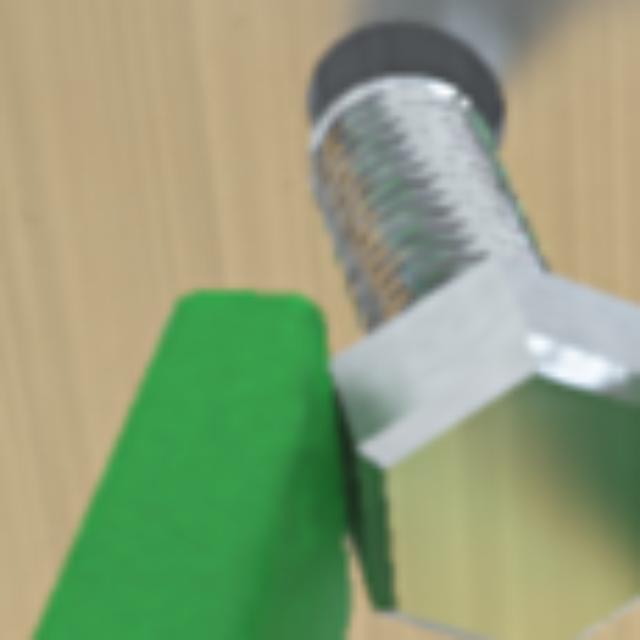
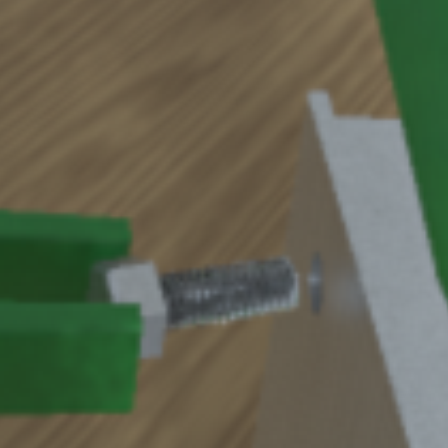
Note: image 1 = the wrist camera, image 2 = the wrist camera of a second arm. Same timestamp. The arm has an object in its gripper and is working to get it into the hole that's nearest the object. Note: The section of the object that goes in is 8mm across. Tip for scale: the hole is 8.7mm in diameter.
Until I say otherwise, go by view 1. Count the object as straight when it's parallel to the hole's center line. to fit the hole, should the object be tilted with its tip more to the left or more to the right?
right
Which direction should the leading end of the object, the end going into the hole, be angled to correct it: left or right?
right
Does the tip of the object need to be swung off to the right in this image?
Yes.
